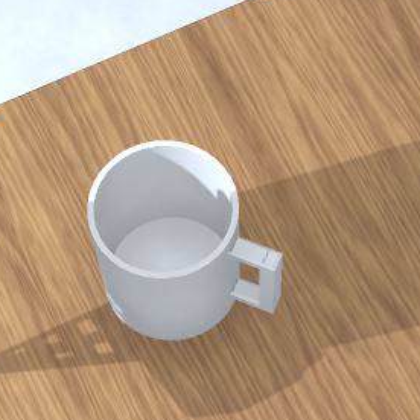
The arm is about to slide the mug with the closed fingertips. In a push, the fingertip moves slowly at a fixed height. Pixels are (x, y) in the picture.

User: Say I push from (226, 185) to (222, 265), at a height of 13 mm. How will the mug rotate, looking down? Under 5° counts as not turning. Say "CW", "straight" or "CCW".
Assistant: CW
